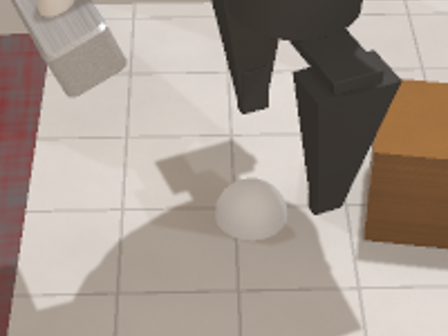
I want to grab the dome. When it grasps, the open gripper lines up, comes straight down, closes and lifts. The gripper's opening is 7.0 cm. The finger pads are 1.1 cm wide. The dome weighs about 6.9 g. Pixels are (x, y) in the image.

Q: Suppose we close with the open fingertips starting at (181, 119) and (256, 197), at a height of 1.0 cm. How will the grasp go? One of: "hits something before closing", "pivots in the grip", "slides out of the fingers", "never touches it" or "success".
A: hits something before closing
